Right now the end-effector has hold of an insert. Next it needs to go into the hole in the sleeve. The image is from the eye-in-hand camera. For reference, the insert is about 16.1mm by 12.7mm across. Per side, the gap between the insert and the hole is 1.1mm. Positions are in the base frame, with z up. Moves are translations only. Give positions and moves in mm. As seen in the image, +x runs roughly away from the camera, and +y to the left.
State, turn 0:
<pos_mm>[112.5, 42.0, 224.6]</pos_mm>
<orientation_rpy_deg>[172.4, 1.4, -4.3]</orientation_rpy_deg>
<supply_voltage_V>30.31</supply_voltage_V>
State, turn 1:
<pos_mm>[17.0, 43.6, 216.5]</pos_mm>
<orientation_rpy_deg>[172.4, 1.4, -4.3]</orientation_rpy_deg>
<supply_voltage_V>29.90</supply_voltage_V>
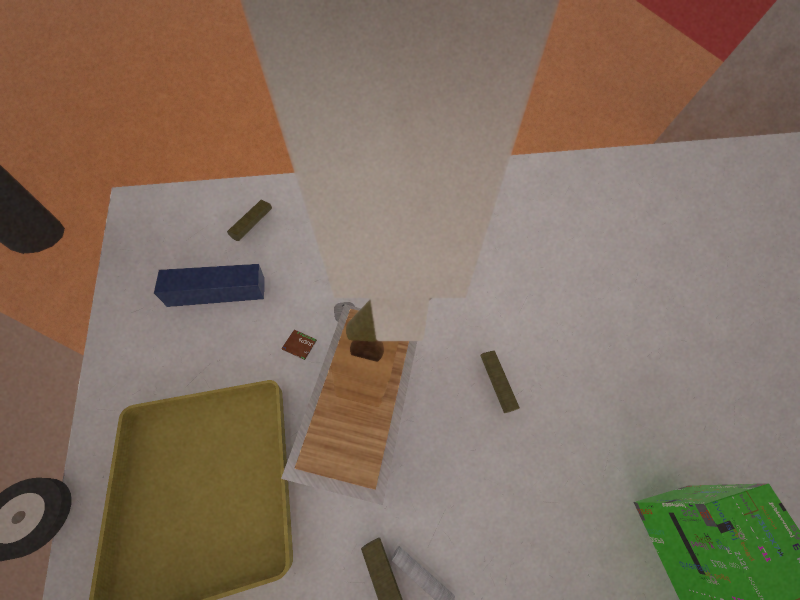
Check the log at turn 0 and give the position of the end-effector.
[112.5, 42.0, 224.6]

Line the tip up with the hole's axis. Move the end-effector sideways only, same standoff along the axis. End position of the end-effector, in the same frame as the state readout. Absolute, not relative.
[15.9, 40.0, 216.5]
